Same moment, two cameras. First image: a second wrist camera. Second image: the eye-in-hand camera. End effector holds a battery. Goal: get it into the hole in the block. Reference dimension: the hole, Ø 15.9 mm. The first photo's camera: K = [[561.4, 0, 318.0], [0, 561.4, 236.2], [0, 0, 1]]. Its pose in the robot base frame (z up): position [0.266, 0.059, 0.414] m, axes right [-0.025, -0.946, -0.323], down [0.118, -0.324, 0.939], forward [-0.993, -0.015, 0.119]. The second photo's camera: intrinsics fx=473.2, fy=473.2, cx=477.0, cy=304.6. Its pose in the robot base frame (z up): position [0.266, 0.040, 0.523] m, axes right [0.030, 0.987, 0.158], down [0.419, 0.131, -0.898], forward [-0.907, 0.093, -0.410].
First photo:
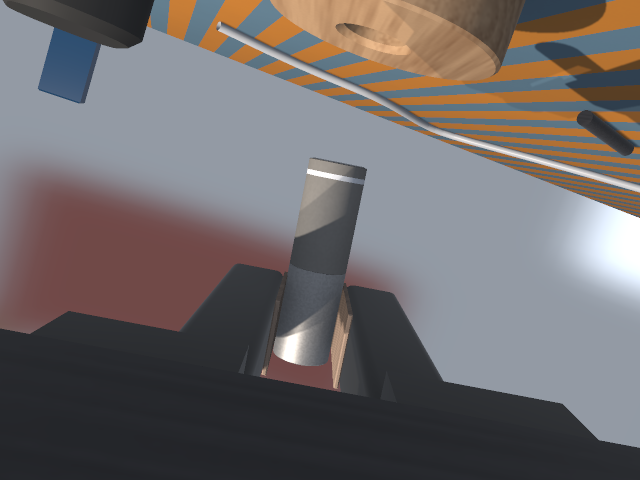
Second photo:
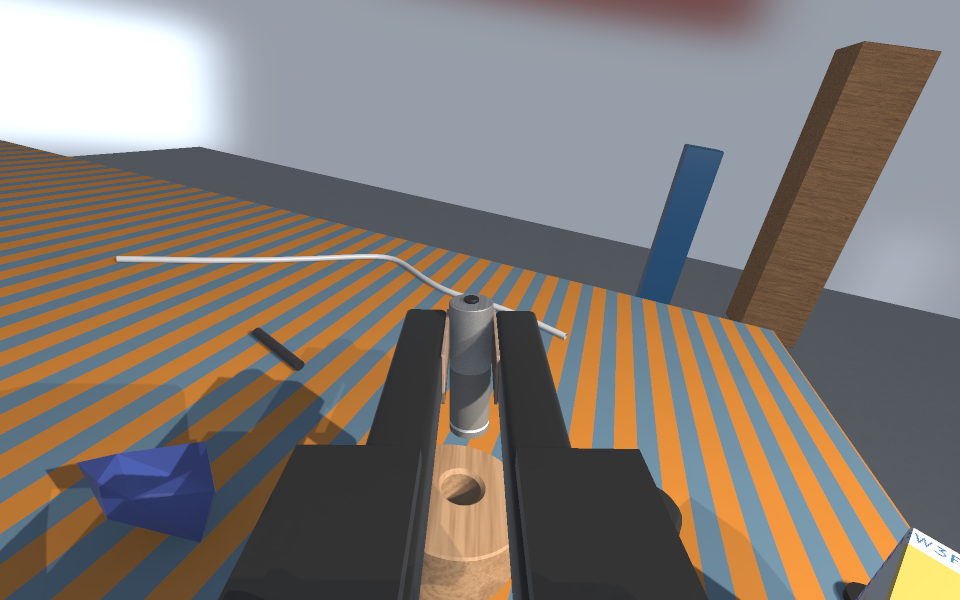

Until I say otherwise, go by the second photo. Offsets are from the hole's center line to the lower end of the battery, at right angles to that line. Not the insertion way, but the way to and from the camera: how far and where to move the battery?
1 mm farther from the camera

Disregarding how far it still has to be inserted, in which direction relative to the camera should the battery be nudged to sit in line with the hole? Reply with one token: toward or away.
away

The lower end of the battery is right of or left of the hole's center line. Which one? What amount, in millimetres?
left, 2 mm

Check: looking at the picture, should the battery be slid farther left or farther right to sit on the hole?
Farther right

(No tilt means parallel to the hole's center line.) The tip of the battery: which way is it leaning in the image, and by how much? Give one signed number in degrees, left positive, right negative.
-8°

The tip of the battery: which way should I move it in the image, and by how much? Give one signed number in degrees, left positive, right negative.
8°
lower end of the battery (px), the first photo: (338,162)
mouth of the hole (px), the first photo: (373,39)
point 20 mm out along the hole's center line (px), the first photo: (345,120)
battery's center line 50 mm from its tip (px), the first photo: (300,355)
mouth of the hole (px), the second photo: (461,486)
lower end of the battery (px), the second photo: (469,426)
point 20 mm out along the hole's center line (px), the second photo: (469,446)
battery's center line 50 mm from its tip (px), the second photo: (471,301)
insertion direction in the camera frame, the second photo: [-0.16, 0.90, 0.41]
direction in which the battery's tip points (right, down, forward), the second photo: [-0.02, 0.91, 0.41]
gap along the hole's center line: 30 mm
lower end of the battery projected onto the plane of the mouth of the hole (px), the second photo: (457,488)
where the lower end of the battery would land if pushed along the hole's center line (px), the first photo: (380,41)

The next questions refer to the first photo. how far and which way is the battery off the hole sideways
2 mm right
